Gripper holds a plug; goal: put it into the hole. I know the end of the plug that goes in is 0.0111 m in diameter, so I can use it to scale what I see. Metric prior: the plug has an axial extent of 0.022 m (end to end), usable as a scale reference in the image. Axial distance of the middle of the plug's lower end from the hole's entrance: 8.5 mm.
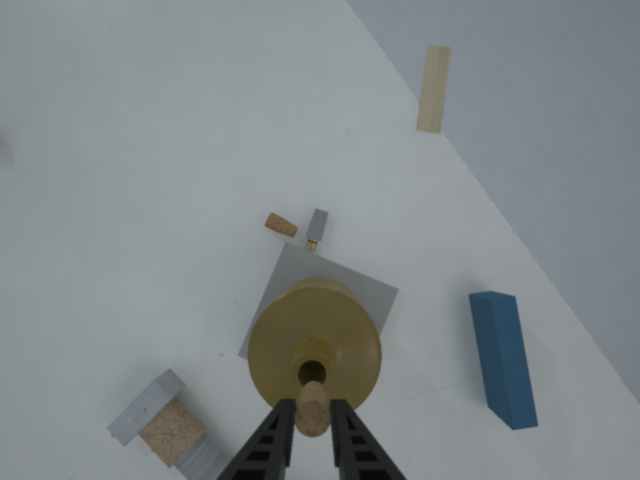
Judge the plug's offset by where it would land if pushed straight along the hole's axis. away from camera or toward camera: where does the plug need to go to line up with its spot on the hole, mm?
toward camera, 4 mm
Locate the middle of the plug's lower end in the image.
[313, 392]
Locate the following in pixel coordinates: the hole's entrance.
[312, 374]
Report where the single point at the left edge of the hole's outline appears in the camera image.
[297, 373]
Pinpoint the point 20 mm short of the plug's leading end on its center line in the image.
[312, 415]
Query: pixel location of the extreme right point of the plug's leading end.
[324, 393]
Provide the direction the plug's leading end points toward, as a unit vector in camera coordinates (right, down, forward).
[-0.01, 0.04, 1.00]
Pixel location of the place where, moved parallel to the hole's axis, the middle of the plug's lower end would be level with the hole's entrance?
[314, 384]
